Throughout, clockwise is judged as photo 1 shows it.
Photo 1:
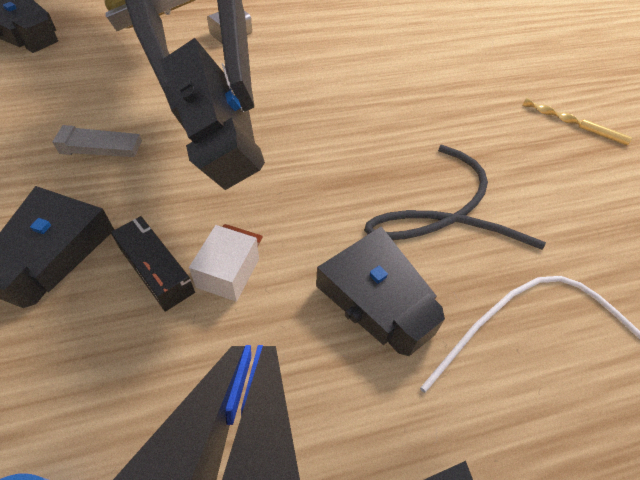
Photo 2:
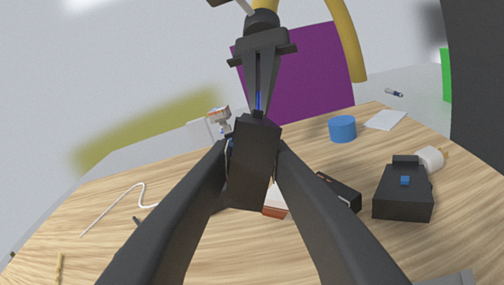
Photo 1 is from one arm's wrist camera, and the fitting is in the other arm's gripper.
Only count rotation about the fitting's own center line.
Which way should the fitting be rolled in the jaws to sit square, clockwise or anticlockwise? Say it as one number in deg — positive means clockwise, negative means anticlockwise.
11
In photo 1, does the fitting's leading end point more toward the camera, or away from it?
Toward
